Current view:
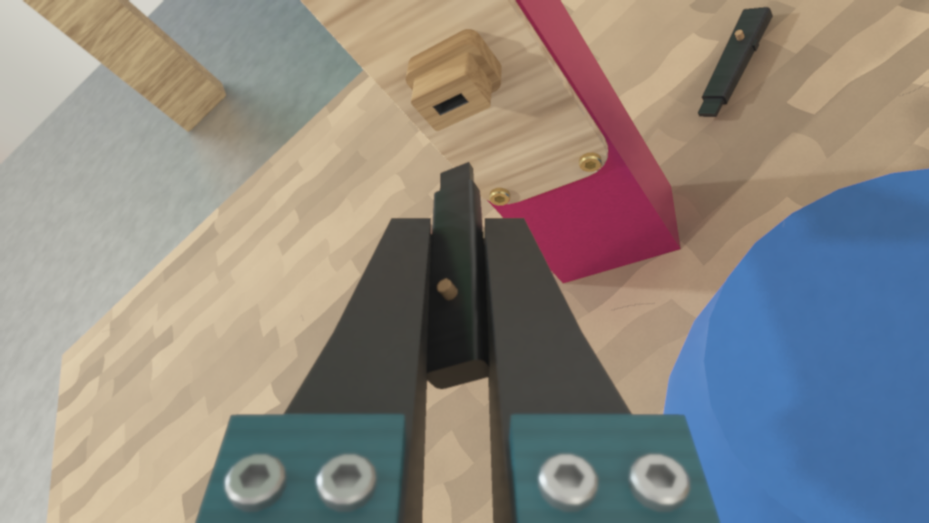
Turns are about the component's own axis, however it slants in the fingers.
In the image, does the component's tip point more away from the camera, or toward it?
away
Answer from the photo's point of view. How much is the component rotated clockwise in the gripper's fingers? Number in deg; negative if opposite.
-27
